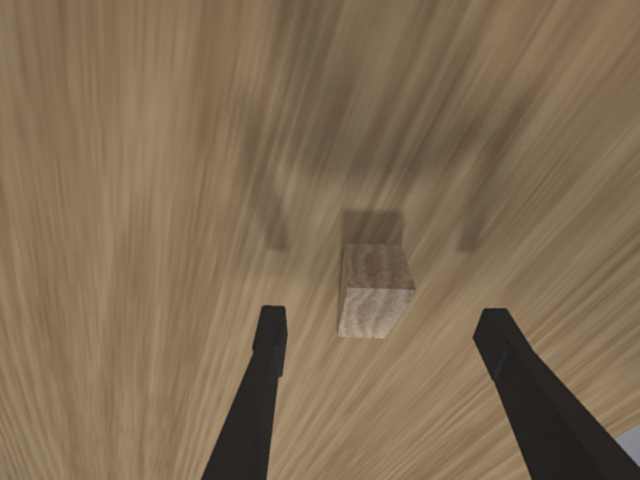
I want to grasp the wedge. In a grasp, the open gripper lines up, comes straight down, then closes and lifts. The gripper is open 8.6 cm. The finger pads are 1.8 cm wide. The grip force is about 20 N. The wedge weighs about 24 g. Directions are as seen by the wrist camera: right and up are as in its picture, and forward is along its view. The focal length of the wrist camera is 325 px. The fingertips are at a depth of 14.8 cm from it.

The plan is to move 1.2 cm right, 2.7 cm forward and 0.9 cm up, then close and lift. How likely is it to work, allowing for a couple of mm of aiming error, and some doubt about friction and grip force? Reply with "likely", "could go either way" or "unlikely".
likely

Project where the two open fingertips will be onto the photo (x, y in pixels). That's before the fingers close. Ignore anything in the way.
(313, 292) and (474, 294)

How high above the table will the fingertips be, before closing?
1.2 cm

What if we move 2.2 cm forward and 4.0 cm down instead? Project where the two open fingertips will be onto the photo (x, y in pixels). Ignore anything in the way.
(291, 386) and (456, 389)

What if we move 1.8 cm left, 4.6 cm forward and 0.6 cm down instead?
(264, 311) and (408, 313)

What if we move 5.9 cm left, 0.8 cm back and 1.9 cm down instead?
(149, 369) and (348, 373)

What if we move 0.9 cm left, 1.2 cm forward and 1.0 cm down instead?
(271, 335) and (446, 337)

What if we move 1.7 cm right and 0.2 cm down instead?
(325, 324) and (515, 327)

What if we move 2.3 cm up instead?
(286, 269) and (476, 271)

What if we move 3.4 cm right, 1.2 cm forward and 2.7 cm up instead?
(358, 260) and (535, 262)
